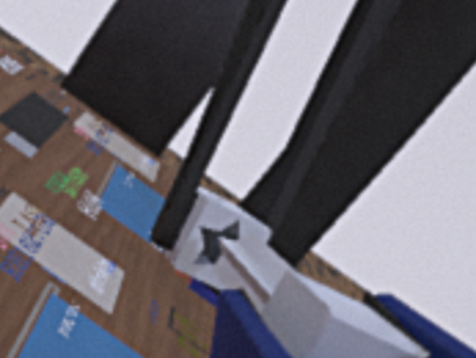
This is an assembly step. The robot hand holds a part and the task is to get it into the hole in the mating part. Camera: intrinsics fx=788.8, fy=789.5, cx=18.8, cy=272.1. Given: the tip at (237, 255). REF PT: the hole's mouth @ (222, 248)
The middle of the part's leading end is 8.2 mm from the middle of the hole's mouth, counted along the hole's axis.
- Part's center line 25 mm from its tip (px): (261, 282)
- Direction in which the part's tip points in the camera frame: [0.04, -0.27, 0.96]
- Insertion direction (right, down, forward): [0.00, -0.27, 0.96]
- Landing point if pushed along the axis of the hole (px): (229, 248)
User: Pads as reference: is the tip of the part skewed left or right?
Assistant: Right
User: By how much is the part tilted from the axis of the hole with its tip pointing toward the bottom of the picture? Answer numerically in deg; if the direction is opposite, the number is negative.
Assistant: 0
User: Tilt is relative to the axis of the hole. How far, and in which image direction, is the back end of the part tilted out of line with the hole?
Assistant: 3° to the left
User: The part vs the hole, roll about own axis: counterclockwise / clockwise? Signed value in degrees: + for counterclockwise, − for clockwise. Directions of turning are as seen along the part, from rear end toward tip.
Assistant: 0
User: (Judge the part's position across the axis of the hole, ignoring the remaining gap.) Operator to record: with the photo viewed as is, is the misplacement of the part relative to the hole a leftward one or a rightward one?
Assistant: Rightward
